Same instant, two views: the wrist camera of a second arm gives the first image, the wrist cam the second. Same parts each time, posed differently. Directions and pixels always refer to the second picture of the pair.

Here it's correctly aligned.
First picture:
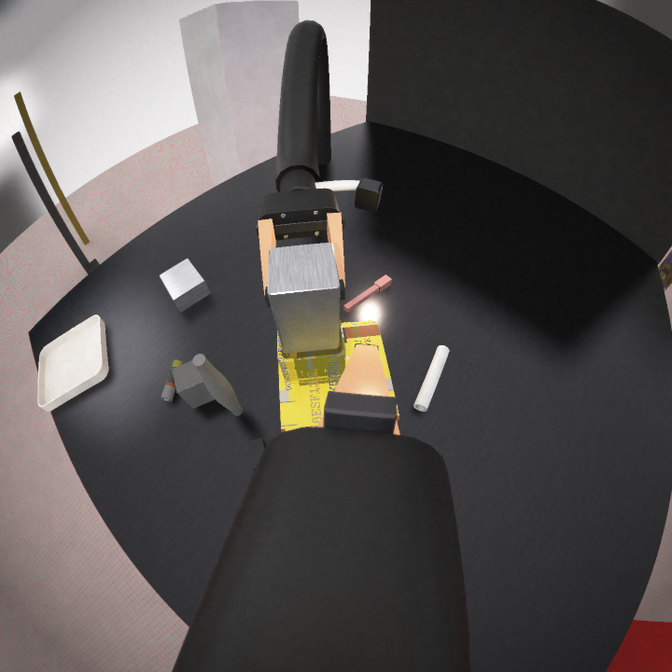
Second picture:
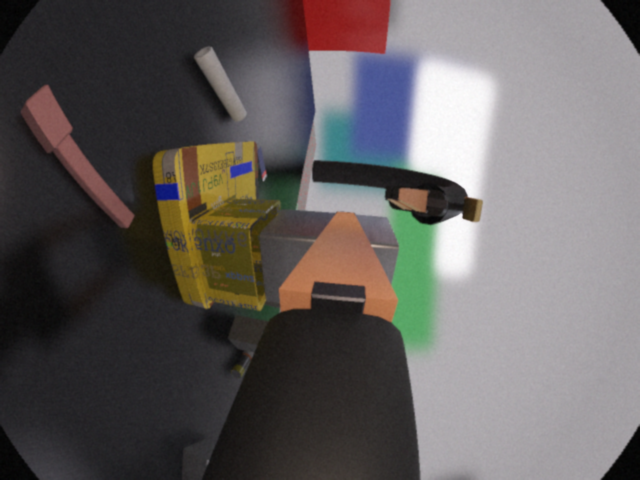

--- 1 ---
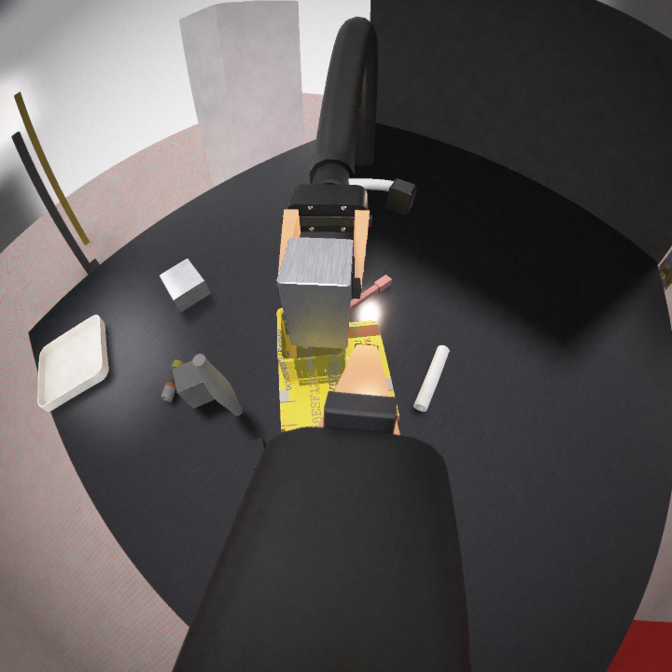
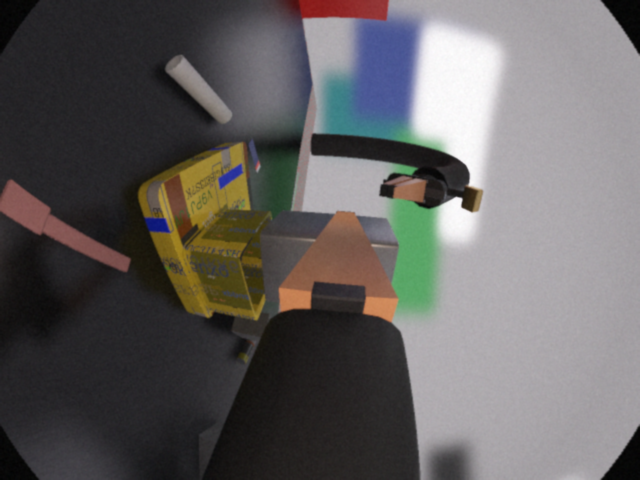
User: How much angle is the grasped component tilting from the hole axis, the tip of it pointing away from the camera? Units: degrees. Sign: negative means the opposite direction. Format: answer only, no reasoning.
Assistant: 0

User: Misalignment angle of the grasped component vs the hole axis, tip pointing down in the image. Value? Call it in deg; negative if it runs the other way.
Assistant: 0

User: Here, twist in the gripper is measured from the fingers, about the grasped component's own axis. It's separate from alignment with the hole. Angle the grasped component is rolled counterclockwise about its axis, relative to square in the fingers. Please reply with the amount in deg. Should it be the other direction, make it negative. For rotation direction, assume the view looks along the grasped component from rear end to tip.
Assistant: -2

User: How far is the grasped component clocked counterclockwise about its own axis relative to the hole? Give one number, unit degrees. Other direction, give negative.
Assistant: -11
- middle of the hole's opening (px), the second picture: (262, 265)
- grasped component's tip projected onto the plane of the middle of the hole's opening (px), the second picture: (261, 251)
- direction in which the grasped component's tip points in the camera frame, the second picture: [-0.99, -0.08, 0.10]
